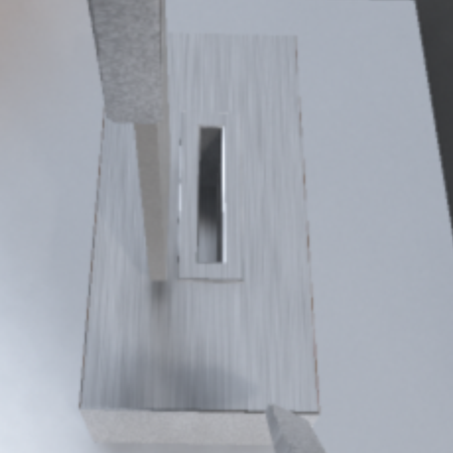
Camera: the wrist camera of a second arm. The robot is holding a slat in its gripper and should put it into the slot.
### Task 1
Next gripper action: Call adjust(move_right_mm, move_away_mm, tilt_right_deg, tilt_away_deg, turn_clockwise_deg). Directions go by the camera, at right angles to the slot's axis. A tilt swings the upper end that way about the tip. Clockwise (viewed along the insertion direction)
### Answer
adjust(11.9, 8.2, 1, -2, 0)
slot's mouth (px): (211, 190)
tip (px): (160, 212)
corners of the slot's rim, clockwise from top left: (199, 125), (222, 126), (223, 261), (198, 261)
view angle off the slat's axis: 34°
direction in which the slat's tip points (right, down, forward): [0.00, 0.45, 0.89]
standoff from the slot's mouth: 2.5 mm
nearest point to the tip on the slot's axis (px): (211, 184)
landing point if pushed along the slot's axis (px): (160, 218)
